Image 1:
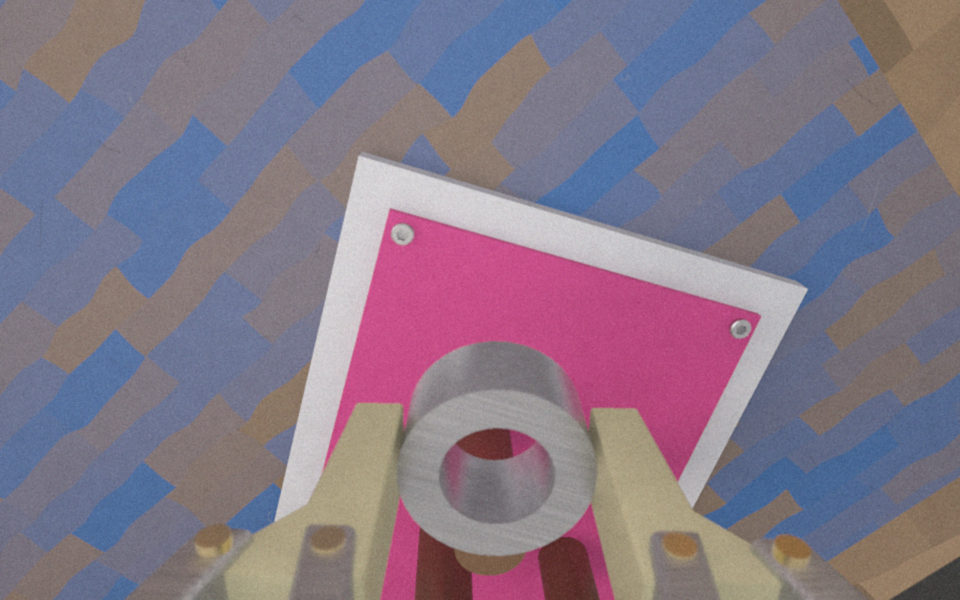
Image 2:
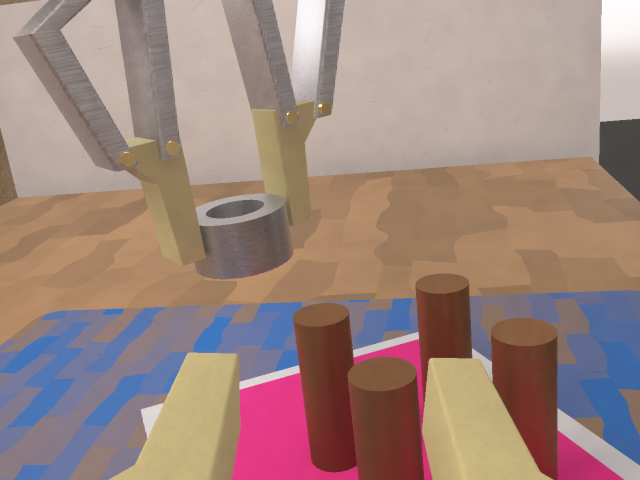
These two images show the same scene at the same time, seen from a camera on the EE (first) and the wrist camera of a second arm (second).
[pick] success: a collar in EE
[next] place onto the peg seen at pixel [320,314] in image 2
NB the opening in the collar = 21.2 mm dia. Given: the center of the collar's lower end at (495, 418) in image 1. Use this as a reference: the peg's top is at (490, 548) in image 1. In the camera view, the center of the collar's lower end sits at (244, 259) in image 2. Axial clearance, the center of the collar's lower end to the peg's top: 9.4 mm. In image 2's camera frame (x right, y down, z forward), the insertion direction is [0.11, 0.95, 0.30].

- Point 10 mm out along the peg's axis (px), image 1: (493, 579)
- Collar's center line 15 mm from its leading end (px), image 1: (496, 461)
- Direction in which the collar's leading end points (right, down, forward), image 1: [0.00, -0.37, 0.93]
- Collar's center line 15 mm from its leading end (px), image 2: (237, 221)
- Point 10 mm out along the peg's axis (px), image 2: (317, 285)
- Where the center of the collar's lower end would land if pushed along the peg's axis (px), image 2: (248, 283)
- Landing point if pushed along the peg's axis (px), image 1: (492, 395)
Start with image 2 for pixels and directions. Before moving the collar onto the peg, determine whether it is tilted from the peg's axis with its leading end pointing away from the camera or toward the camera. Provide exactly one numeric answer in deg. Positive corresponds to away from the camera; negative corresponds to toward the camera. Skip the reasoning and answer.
1
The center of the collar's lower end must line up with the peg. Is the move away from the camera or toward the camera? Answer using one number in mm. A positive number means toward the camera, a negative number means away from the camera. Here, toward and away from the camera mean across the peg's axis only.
37.4
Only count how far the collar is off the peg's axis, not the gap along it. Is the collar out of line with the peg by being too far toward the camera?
No
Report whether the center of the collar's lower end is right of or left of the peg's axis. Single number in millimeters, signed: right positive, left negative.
-23.4
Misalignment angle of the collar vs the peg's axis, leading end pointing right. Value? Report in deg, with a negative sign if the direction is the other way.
2
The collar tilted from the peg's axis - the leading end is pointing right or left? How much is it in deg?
Right, 2°
